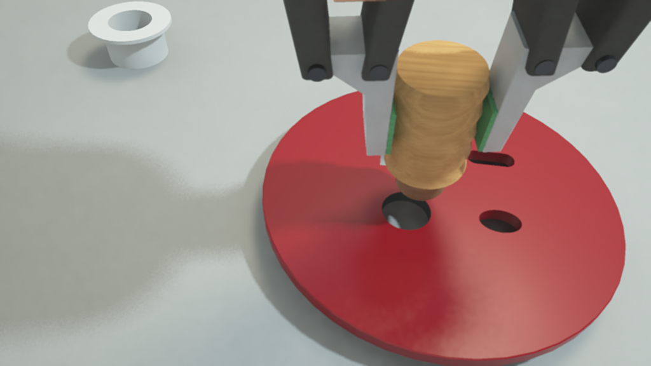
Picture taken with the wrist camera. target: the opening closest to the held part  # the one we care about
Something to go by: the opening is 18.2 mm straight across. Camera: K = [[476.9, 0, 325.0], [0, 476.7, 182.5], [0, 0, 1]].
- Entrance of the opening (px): [406, 210]
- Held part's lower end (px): [420, 182]
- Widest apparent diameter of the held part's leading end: 48 px
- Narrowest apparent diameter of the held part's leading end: 35 px
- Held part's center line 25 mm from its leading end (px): [429, 132]
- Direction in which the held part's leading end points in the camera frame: [0.03, 0.64, 0.77]
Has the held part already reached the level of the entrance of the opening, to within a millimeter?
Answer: No
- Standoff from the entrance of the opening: 9 mm
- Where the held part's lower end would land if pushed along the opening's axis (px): [415, 198]
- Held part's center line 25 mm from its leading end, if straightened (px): [433, 129]
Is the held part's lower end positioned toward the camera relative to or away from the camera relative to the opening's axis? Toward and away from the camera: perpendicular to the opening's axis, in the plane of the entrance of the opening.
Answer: Away
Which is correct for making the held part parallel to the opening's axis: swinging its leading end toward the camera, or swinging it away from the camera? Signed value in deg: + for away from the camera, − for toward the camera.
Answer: -4
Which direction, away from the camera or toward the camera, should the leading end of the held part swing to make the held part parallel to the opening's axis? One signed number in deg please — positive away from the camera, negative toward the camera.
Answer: -4
